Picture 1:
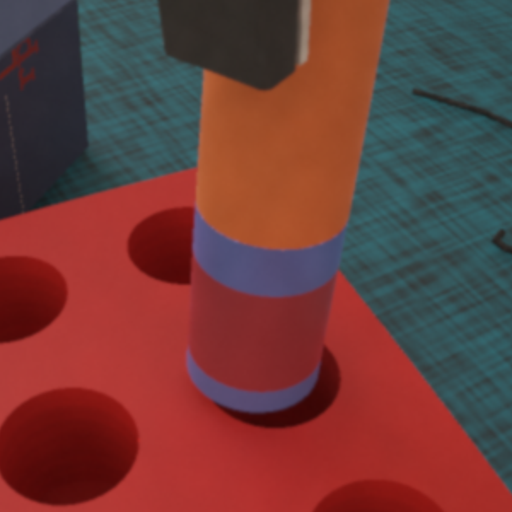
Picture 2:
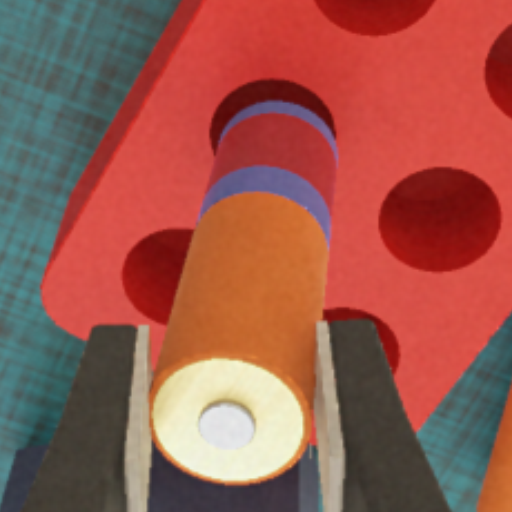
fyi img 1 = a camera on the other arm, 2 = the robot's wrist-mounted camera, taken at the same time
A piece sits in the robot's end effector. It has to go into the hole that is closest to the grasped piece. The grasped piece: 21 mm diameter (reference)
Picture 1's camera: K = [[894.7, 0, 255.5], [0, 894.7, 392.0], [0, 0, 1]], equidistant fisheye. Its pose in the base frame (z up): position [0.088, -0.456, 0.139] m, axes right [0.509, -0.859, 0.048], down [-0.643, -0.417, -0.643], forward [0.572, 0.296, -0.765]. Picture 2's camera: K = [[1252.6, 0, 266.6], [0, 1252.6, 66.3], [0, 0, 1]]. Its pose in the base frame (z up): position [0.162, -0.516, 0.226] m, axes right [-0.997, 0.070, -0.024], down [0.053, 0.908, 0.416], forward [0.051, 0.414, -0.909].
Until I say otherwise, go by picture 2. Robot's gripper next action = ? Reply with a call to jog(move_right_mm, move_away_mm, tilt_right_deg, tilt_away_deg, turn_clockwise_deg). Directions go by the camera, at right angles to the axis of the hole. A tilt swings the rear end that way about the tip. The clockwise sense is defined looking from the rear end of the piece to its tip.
jog(-1.1, -3.1, 4, 0, 0)
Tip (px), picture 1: (252, 364)
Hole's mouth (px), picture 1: (272, 373)
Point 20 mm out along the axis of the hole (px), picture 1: (280, 281)
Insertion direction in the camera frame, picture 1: [-0.05, 0.64, 0.76]
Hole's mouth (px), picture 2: (272, 135)
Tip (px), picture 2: (278, 154)
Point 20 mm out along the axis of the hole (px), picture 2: (270, 193)
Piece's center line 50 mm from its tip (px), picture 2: (245, 325)
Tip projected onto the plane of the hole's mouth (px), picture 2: (278, 151)
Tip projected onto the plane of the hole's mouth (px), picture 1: (252, 368)

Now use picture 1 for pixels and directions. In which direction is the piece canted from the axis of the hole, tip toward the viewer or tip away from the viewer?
Toward

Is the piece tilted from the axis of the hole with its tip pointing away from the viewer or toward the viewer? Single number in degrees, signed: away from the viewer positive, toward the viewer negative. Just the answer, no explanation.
-4
